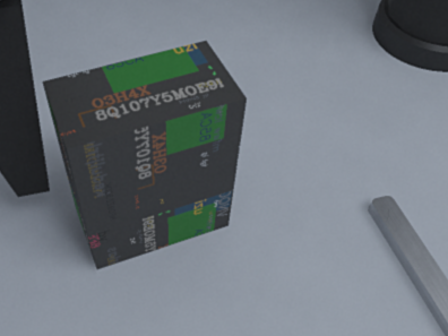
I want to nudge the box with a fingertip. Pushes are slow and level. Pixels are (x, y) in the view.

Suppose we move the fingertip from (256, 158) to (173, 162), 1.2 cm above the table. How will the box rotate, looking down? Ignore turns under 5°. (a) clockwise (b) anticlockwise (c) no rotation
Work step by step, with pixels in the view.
In the view, it goes mostly left.
The center of mass is at (147, 163). Projected to the push's height, it's at (150, 205).
The push's line passes above the center of mass.
Pushing left, above the center of mass, turns it counterclockwise.
Answer: b
